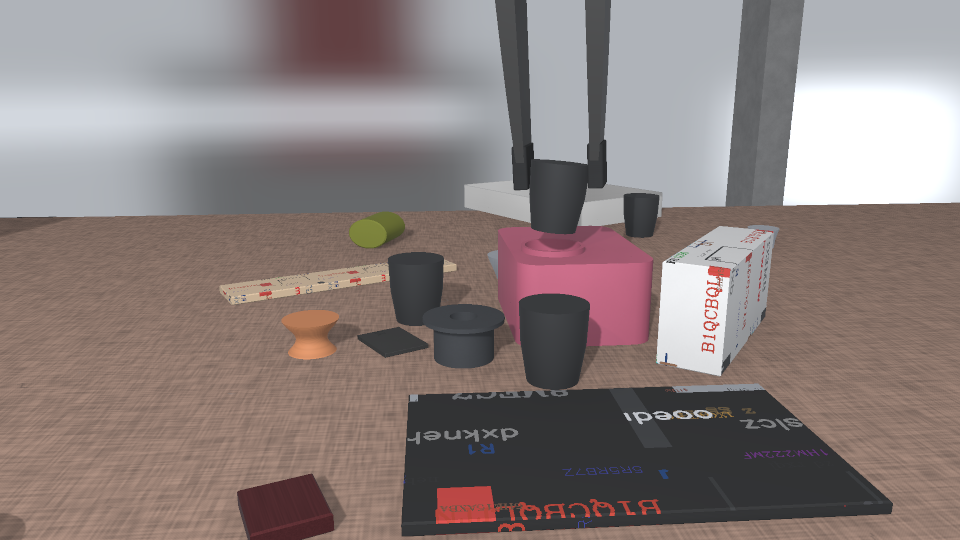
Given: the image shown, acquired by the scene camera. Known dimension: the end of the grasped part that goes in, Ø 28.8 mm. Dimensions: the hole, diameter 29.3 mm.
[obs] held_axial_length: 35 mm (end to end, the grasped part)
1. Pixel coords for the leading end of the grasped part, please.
[553, 229]

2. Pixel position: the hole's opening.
[552, 244]

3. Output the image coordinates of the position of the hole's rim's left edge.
[524, 244]

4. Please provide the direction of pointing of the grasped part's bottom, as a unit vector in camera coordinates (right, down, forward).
[-0.09, 0.97, 0.22]

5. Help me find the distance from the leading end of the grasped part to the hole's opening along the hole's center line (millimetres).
7.9 mm

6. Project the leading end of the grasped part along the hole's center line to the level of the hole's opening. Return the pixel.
[552, 244]

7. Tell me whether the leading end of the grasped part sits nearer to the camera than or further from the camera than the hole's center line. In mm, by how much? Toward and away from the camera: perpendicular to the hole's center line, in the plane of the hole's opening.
Can't tell exactly from this view: somewhere between 6.0 mm nearer and 5.0 mm further. A closer look or another angle would help.

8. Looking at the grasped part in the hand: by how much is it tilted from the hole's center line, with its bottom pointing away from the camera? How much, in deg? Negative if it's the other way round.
-1.9

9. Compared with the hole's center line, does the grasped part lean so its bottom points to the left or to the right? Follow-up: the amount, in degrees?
Left, 5.1°

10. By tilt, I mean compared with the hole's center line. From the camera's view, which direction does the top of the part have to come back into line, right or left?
Left
